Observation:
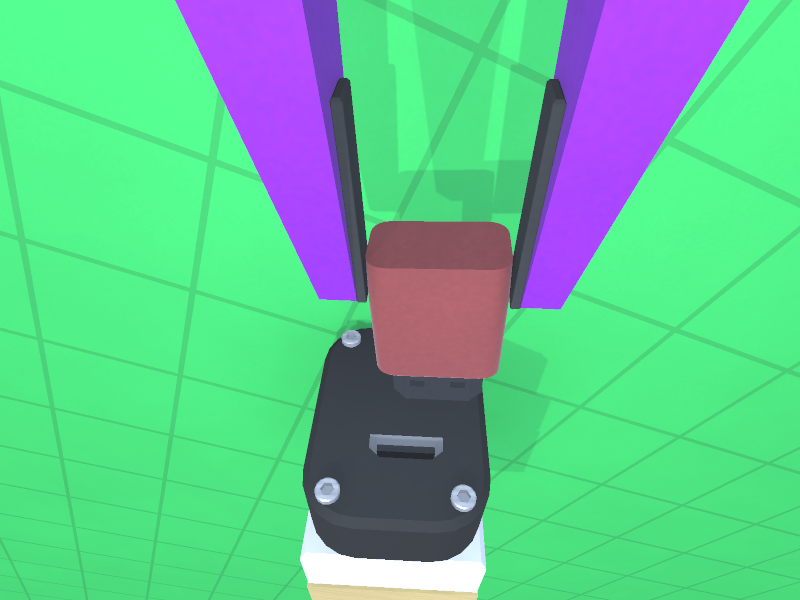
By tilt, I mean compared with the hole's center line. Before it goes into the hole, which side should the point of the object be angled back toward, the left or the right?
It should be angled back toward the left.

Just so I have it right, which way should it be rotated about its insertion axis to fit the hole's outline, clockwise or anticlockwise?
Anticlockwise

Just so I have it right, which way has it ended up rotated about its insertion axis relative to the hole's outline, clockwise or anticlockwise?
Clockwise

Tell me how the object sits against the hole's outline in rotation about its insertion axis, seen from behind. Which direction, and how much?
Clockwise, 2 degrees

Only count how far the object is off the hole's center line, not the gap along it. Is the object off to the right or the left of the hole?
It's off to the right.
